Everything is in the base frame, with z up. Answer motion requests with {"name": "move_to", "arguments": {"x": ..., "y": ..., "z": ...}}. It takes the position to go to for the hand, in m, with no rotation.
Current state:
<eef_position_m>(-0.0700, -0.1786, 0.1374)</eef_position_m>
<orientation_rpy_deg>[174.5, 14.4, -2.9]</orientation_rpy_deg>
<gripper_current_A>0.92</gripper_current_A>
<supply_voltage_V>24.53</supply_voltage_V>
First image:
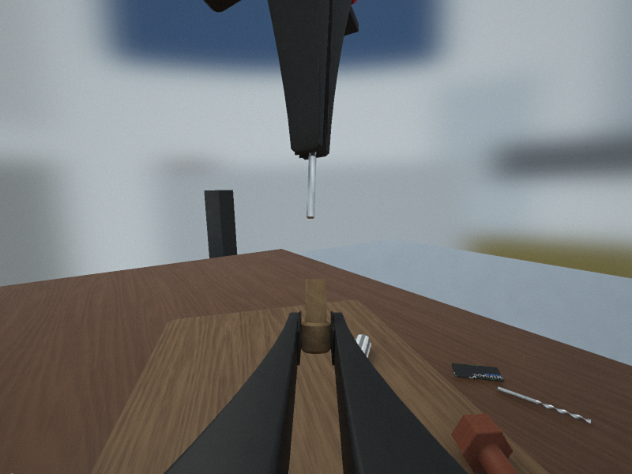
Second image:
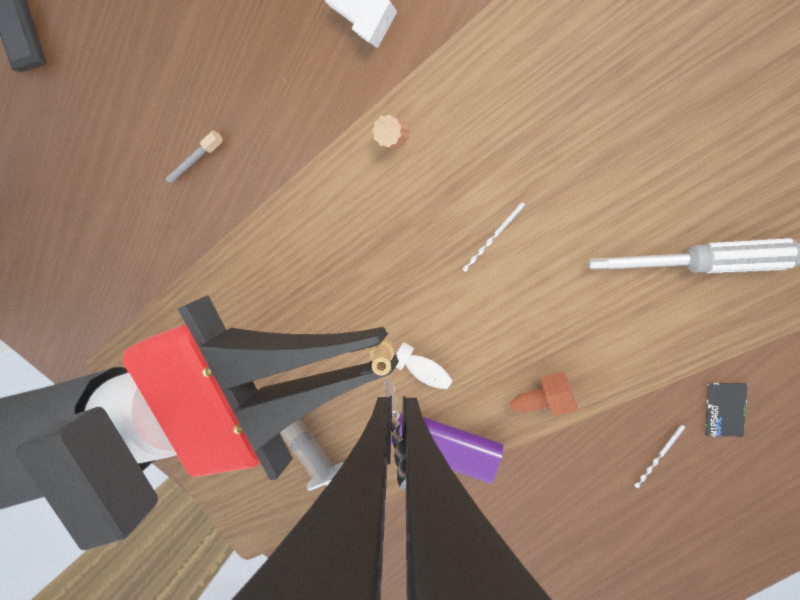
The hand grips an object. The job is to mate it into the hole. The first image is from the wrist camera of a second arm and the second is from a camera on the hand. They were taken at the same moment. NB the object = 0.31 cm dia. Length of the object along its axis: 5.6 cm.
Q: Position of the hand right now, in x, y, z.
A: (-0.0700, -0.1786, 0.1374)
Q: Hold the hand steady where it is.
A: {"name": "move_to", "arguments": {"x": -0.0700, "y": -0.1786, "z": 0.1374}}
